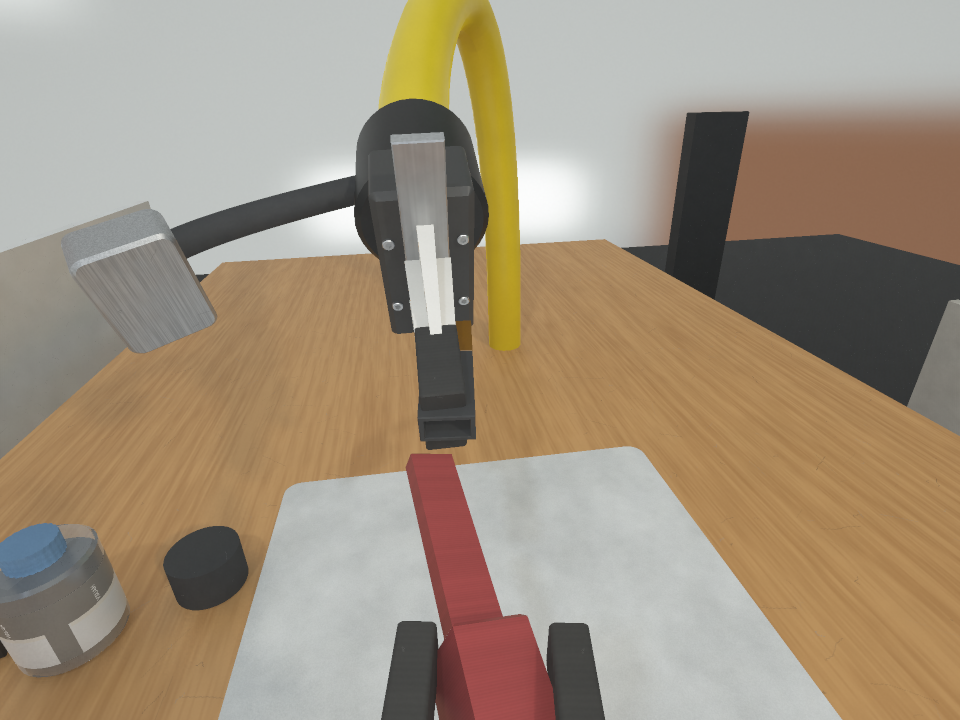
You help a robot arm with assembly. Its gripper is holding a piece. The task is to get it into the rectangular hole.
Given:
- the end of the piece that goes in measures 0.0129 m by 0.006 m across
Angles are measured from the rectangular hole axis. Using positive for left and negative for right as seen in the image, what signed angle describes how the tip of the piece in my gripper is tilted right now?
14°
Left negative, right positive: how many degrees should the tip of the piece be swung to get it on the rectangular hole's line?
14°
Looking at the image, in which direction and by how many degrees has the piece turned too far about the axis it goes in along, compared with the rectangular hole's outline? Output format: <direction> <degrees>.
clockwise 21
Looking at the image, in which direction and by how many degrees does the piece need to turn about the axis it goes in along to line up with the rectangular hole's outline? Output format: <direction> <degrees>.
counterclockwise 21
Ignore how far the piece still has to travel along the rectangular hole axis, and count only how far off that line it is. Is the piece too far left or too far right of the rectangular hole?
left
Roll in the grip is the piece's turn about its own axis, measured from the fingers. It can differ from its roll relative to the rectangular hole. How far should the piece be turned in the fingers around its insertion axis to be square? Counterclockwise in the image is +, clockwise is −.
22°
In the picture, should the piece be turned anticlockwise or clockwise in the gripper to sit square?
anticlockwise
